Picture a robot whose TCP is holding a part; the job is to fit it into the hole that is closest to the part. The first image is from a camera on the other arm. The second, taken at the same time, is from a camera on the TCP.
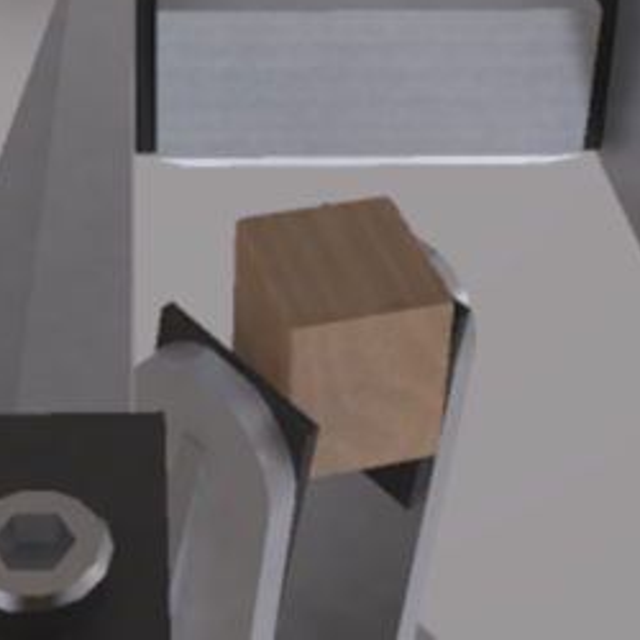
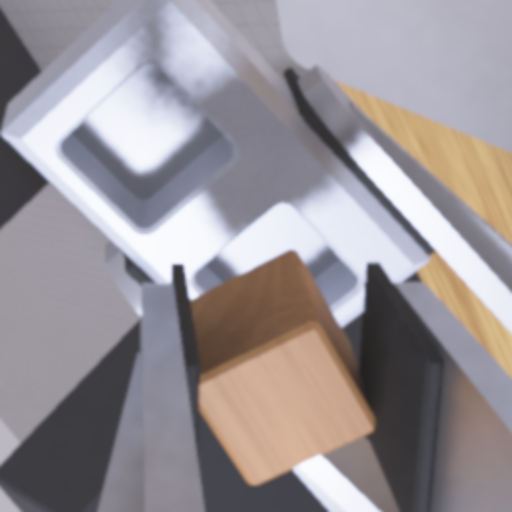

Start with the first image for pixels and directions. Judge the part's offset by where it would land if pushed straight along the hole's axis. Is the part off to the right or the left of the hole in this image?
The left

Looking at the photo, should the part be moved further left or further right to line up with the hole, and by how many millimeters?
Further right, 2 mm

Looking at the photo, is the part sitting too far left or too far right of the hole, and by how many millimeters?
Too far left, 2 mm

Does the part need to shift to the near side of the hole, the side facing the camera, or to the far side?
near
